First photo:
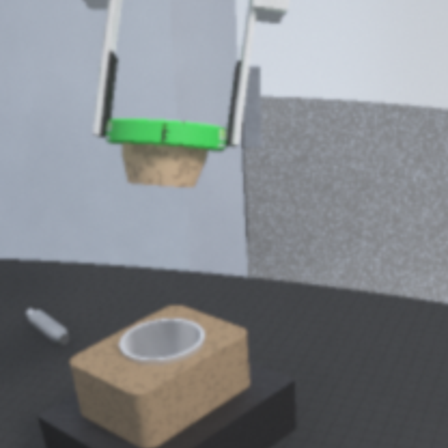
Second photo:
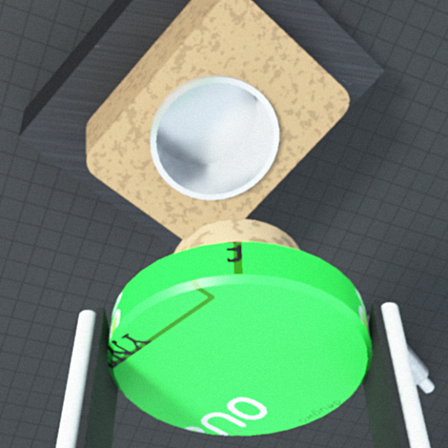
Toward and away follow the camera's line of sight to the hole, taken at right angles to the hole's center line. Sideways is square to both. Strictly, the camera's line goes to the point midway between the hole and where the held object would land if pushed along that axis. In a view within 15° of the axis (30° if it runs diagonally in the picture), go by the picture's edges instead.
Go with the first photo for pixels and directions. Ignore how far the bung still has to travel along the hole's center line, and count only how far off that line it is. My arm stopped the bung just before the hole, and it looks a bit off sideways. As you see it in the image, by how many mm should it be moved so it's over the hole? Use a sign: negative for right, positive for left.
+6.6 mm

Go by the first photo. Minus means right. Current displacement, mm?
-6.6 mm

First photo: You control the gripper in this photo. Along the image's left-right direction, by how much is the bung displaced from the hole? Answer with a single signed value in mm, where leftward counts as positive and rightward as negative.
-6.6 mm

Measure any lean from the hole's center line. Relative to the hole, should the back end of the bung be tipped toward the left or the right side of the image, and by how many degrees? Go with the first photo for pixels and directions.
Toward the left side, 11 degrees

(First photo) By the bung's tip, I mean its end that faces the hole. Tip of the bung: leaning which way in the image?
Left

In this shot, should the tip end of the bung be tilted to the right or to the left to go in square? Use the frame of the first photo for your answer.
It should be tilted to the right.

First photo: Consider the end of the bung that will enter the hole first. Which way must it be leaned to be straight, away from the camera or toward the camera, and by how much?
Away from the camera, 15°

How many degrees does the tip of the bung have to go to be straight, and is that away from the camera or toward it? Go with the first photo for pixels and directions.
15°, away from the camera

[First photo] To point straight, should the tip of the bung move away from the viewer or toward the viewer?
away
